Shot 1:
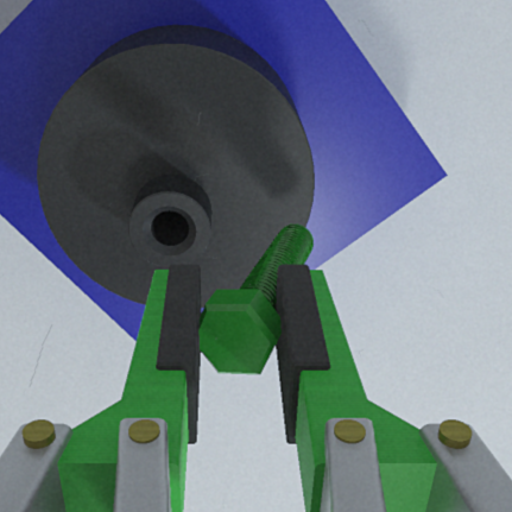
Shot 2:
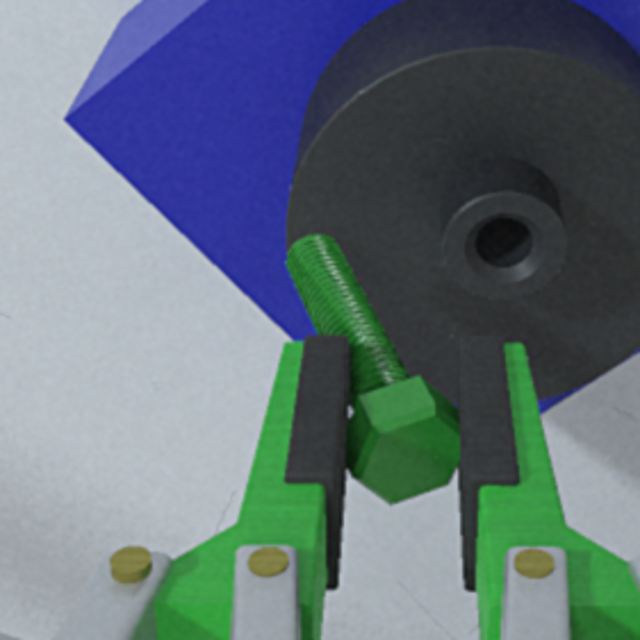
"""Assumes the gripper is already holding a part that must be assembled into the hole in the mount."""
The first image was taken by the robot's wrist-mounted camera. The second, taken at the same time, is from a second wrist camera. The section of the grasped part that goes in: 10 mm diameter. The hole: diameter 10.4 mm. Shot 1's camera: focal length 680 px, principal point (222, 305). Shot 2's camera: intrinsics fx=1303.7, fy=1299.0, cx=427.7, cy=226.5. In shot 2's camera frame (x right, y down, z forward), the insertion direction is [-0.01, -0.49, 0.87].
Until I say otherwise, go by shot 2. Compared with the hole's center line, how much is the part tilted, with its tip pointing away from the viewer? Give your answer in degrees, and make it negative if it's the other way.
-2

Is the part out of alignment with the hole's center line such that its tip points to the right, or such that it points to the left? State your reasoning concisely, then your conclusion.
Tip at (313, 257)
50 mm back along its center line: (403, 438)
If it were straight, that would be at (289, 439)
The difference has a component of 113.6 px to the right
At about 7.15 px/mm, that's 113.6 / 7.15 = 15.9 mm
Its tail end leans asin(15.9 / 50) = 19° that way, so its tip points to the left
Answer: Left
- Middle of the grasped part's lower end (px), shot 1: (295, 240)
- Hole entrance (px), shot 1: (169, 231)
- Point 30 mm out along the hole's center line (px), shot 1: (160, 284)
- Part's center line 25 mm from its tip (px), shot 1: (271, 279)
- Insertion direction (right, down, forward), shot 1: [0.00, -0.50, 0.87]
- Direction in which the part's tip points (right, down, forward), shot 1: [0.32, -0.44, 0.84]
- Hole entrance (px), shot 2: (504, 248)
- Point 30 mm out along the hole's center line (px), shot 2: (516, 344)
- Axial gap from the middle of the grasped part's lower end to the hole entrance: 4.7 mm
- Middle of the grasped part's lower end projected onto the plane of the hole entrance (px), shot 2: (314, 243)
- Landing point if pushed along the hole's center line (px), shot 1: (294, 233)

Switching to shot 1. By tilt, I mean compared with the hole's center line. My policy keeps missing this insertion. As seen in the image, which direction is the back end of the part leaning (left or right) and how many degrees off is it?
Left, 18 degrees

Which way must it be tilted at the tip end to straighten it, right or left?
left

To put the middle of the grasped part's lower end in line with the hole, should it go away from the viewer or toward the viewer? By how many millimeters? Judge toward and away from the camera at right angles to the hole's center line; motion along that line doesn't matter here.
1.7 mm toward
